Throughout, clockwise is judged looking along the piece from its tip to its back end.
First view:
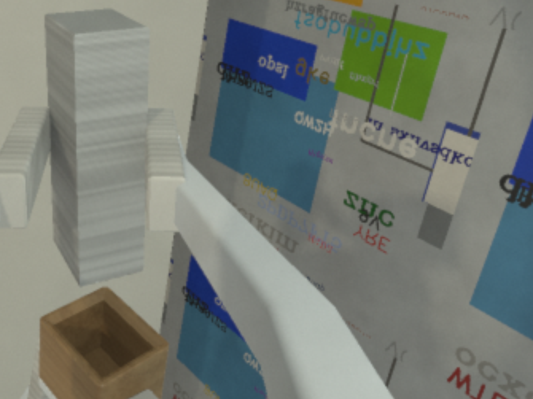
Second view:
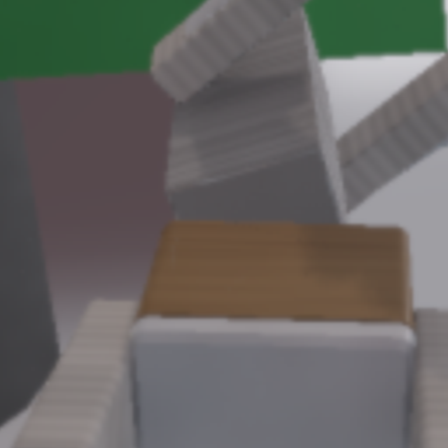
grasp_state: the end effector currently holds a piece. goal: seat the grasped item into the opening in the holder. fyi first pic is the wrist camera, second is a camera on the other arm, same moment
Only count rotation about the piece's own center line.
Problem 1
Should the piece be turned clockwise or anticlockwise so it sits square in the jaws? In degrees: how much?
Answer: 24.1 deg anticlockwise

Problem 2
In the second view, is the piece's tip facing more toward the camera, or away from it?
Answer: toward

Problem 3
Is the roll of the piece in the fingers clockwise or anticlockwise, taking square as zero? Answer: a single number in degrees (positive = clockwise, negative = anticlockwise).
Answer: 24.1

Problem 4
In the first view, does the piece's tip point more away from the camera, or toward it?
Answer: away
